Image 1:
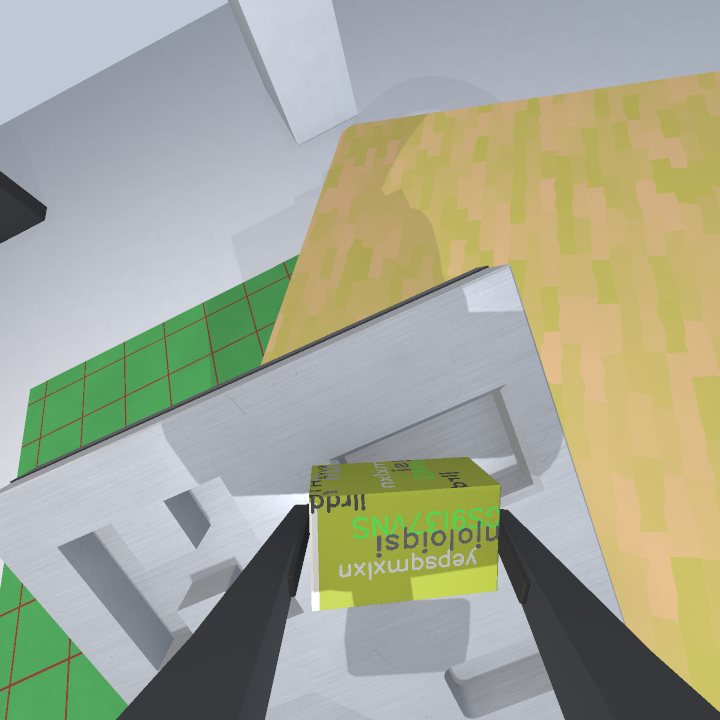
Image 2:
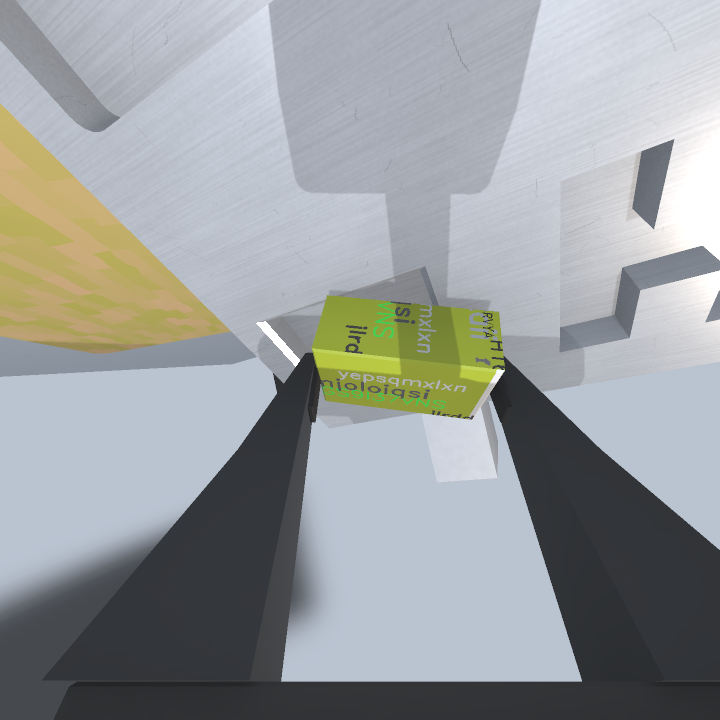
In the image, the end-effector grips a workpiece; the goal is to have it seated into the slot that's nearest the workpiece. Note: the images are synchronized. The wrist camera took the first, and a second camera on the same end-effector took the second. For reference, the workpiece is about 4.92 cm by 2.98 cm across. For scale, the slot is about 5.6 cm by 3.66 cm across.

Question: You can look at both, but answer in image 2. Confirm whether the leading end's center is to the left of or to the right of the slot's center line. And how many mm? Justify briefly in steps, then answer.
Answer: Leading end at (406,334), slot at (359,340)
Gap along the axis ≈ 3.9 mm
Pushed straight in, it lands at (406,326)
Its miss has a component of 46.4 px to the right
Scale that way ≈ 2.9 px/mm
Offset = 46.4 / 2.9 = 16.0 mm
Answer: 16.0 mm right
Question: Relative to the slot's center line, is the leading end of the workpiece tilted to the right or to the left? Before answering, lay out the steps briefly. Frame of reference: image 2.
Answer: Leading end at (406,334)
20 mm back along its center line: (400,387)
If it were straight, that would be at (407,382)
The difference has a component of 5.7 px to the left
At about 3.46 px/mm, that's 5.7 / 3.46 = 1.6 mm
Its rear end leans asin(1.6 / 20) = 5° that way, so its leading end points to the right
Answer: Right
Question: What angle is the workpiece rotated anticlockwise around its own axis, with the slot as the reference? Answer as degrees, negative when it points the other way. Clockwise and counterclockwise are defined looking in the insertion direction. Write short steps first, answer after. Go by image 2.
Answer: Across its leading end, its midline runs from (334,326) to (481,342)
Matched to the slot, that would run from (342,344) to (483,321)
So it's rolled about 24° clockwise
Answer: -24
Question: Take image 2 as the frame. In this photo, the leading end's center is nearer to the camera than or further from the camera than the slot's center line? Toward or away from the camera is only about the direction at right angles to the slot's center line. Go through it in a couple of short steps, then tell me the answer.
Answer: Image 2: leading end at (406,334), slot at (359,340)
Image 1: leading end at (391,505), slot at (439,475)
Let g be the gap along the axis, d the offset away from image 2's camera, and s the offset to the right in image 2
s ≈ 16.0 mm
In image 2 it looks -3.8 mm out along the axis: 0.71 g + 0.7 d - 0.07 s = -3.8
In image 1 it looks 2.2 mm out along the axis: 0.57 g - 0.74 d - 0.36 s = 2.2
Solving: g = 3.9 mm, d = -7.8 mm
Answer: Nearer
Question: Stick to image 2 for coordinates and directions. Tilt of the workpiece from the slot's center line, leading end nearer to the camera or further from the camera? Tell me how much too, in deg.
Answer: 7 degrees nearer
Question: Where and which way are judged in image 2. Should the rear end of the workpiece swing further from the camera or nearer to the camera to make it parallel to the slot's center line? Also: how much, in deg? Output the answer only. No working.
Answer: 7 degrees nearer
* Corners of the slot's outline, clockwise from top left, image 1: (337,462), (502,391), (537,487), (383,550)
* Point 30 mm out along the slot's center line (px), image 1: (474,545)
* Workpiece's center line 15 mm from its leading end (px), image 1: (403,534)
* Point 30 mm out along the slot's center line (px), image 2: (350,412)
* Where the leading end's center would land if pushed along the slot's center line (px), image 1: (390,498)
